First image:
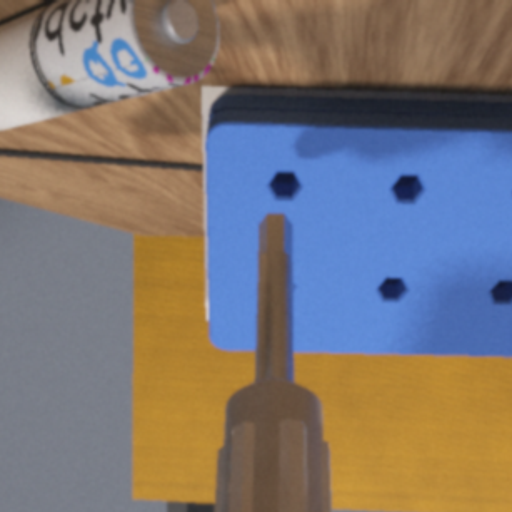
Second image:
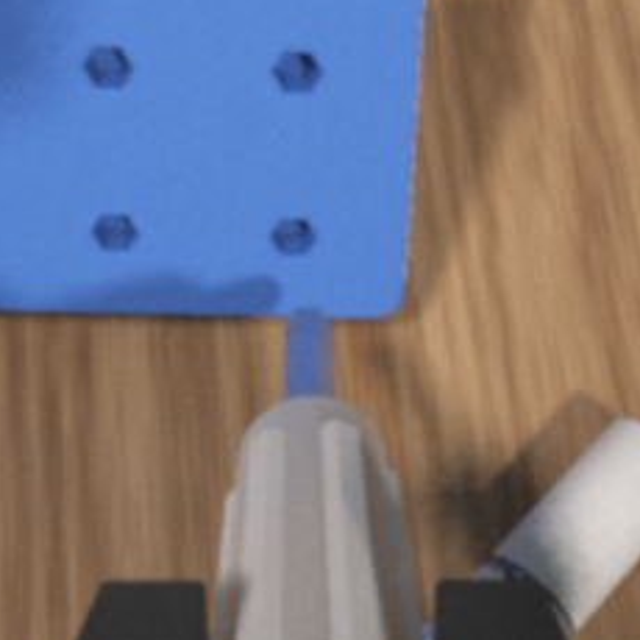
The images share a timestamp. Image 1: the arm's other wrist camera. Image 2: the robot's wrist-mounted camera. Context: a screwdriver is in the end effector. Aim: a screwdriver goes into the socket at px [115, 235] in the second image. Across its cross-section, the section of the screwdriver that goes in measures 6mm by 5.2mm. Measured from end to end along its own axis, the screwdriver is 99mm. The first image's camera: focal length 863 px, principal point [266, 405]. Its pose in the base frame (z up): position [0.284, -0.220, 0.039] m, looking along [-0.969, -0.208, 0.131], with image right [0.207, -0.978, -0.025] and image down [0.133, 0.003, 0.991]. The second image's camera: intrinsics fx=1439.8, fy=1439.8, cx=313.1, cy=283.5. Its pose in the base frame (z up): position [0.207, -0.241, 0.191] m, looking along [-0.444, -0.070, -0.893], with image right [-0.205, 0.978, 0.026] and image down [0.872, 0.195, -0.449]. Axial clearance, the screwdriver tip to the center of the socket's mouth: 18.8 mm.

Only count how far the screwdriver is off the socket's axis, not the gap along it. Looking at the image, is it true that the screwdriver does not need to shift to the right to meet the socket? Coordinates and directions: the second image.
Yes
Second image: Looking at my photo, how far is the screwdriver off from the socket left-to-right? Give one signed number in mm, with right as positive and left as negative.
+26.3 mm
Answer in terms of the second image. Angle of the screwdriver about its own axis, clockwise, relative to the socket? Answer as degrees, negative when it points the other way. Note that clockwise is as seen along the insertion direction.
-2
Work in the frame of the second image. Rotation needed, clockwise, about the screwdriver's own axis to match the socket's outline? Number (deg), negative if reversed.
+2
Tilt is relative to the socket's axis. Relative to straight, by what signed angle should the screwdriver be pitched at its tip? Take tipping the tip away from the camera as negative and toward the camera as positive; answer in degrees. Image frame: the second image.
+11°
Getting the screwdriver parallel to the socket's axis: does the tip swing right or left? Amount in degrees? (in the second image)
Left, 1°
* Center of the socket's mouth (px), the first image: [407, 188]
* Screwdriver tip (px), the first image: [275, 223]
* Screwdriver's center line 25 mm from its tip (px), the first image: [274, 329]
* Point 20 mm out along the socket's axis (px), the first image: [421, 242]
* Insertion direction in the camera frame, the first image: [0.00, -0.67, 0.74]
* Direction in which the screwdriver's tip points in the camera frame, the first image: [0.01, -0.80, 0.60]
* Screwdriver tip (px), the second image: [307, 326]
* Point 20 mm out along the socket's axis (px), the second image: [96, 309]
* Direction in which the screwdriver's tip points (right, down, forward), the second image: [-0.01, -0.30, 0.95]
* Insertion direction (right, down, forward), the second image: [0.00, -0.48, 0.88]
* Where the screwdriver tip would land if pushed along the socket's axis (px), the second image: [307, 256]
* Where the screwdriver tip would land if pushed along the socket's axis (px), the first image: [275, 173]
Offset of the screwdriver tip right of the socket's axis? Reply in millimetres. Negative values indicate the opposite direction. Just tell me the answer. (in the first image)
-25.1
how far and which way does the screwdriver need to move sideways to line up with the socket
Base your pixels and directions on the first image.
25.1 mm right
